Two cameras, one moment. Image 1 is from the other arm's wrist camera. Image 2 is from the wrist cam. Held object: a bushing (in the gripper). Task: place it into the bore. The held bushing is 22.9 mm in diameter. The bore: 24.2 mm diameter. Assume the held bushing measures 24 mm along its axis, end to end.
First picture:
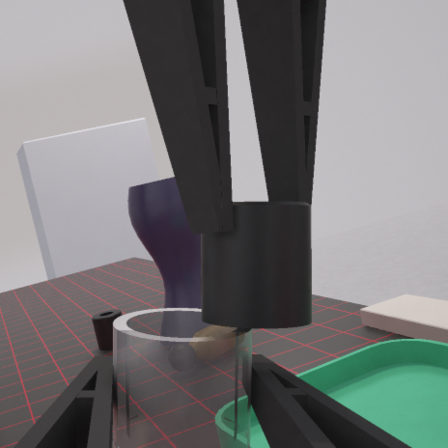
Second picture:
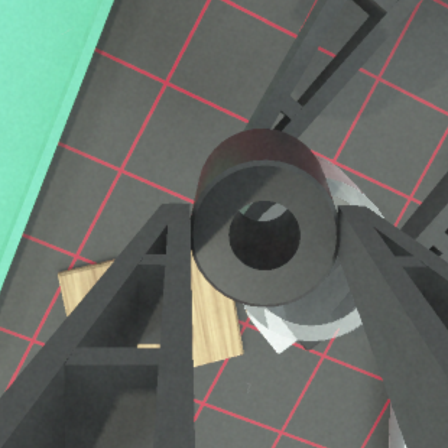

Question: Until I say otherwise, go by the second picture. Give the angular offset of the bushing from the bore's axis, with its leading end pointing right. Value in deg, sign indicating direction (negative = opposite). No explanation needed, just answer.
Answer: +4

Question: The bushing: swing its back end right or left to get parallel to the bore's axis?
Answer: right

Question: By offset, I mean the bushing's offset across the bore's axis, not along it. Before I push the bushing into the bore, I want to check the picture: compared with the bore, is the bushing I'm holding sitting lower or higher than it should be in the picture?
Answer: higher

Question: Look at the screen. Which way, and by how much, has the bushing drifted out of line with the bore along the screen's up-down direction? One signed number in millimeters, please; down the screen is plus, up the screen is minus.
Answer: -12.6 mm

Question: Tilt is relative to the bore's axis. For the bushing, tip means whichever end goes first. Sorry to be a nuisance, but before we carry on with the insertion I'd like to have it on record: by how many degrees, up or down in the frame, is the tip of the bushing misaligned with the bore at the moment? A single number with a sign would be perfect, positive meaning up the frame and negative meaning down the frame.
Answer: +4°

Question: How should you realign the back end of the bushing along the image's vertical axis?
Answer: Tilt it up

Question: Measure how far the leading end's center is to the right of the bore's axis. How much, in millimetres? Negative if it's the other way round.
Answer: -9.2

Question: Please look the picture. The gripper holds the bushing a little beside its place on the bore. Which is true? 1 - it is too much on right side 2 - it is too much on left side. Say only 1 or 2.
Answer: 2
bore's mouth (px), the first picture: [182, 322]
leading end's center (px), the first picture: [255, 320]
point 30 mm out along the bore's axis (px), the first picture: [183, 183]
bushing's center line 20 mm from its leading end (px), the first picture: [255, 225]
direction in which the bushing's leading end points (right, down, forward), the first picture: [0.01, 1.00, 0.00]
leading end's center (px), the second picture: [262, 191]
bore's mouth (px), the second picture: [312, 259]
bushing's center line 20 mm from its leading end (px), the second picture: [264, 226]
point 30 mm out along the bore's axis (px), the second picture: [340, 315]
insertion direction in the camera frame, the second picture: [-0.03, -0.03, 1.00]
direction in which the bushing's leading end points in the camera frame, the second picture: [0.03, -0.11, 0.99]
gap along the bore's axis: 1.3 mm
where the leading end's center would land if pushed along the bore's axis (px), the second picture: [261, 190]
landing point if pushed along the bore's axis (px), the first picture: [255, 326]
